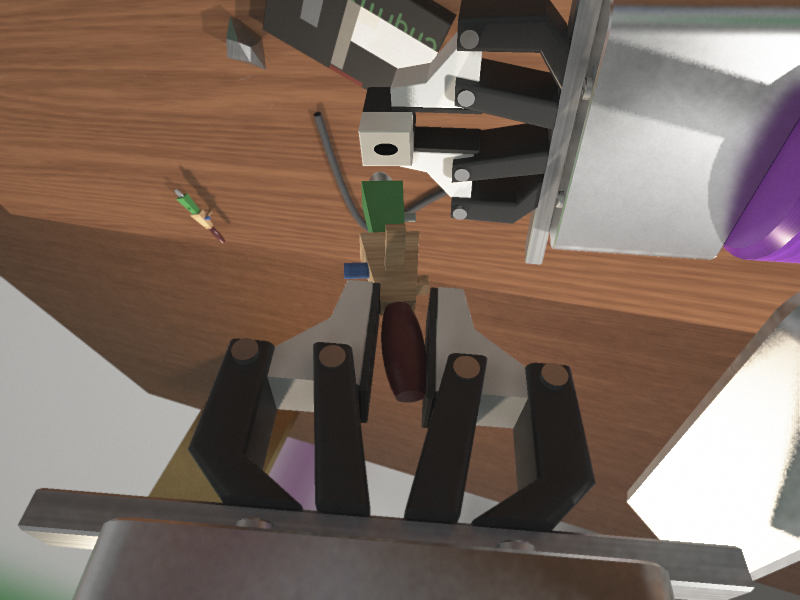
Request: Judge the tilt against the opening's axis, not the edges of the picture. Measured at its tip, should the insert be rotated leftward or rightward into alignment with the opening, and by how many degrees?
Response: Rightward, 9.0°
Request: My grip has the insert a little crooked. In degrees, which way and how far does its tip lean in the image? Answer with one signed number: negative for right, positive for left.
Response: 9.0°
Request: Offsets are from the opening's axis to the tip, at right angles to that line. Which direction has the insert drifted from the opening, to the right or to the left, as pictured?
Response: It has drifted to the left.
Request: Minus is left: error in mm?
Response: -0.7 mm
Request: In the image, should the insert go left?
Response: No
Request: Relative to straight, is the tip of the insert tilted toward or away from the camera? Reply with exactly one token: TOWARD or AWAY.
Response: AWAY
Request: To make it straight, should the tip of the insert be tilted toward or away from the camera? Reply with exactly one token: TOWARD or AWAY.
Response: TOWARD
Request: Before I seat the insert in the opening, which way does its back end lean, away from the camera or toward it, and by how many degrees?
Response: Toward the camera, by 5.4 degrees.
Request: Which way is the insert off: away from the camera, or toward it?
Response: away
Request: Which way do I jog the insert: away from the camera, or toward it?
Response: toward
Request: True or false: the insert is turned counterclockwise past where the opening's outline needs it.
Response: False
